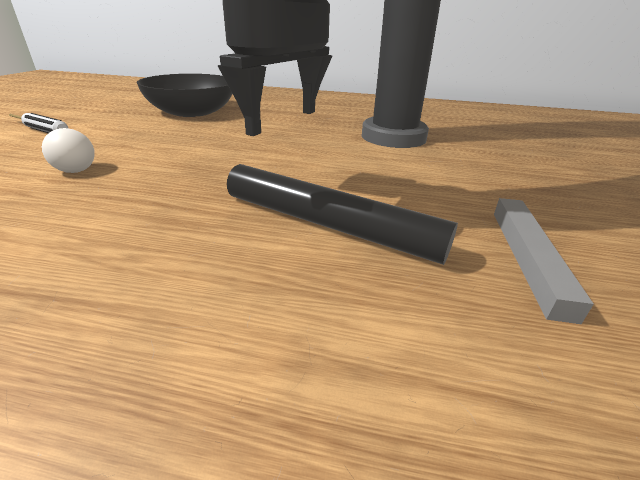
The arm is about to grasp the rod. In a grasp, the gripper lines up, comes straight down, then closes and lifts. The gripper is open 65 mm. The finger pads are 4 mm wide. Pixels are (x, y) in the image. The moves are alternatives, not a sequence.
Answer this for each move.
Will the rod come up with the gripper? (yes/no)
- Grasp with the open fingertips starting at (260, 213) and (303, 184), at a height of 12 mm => yes
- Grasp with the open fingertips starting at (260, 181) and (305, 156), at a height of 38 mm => no
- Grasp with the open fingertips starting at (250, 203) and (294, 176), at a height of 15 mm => yes
